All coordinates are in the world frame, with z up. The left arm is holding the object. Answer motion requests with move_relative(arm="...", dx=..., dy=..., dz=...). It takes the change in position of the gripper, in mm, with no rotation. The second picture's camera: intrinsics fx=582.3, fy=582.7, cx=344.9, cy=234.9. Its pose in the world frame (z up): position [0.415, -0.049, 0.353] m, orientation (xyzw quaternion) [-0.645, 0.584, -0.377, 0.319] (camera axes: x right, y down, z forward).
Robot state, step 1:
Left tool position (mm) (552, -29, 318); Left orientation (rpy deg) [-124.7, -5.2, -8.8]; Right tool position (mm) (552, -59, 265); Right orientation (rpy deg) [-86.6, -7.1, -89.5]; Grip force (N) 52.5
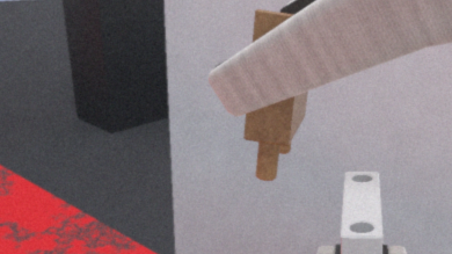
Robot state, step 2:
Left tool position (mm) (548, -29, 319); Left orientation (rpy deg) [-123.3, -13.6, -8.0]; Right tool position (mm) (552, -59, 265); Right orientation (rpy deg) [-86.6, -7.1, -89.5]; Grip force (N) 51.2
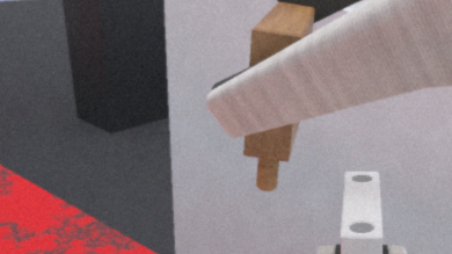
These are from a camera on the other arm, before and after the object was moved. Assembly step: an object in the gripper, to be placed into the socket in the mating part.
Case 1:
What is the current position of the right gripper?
(552, -59, 265)
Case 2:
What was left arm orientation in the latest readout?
[-123.3, -13.6, -8.0]
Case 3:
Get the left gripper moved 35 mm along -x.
move_relative(arm="left", dx=-35, dy=0, dz=0)
